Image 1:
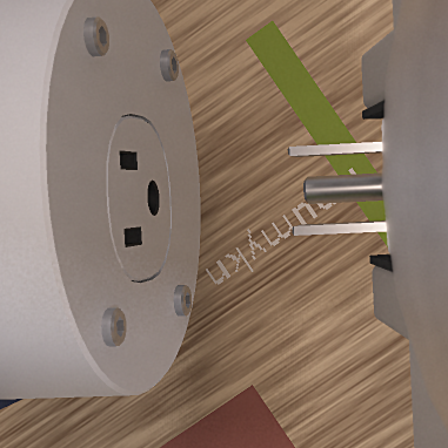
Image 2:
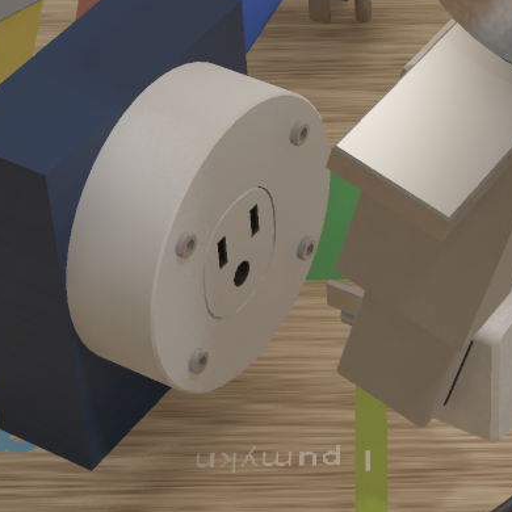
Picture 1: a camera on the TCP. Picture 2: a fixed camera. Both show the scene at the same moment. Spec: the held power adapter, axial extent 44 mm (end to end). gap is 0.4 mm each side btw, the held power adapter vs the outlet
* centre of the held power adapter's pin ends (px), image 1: (299, 190)
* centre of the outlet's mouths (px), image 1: (141, 198)
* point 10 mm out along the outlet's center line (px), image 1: (198, 195)
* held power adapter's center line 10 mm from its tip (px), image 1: (358, 187)
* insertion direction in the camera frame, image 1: [-0.99, 0.05, 0.09]
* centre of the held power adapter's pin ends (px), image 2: (344, 291)
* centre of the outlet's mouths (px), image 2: (240, 253)
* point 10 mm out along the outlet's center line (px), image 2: (277, 268)
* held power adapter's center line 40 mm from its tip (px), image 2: (504, 355)
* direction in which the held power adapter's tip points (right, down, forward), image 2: [-0.85, -0.34, 0.41]
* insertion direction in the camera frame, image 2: [-0.85, -0.34, 0.41]
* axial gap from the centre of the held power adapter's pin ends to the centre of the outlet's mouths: 27.5 mm
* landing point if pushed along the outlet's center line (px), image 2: (239, 250)
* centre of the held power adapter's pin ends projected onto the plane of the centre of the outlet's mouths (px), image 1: (140, 198)
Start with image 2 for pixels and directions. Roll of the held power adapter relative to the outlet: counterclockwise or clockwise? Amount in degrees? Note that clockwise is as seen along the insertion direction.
0°
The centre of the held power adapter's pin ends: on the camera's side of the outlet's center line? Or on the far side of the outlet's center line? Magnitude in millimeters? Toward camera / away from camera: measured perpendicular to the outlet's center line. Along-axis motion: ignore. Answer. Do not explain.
camera's side, 0.7 mm
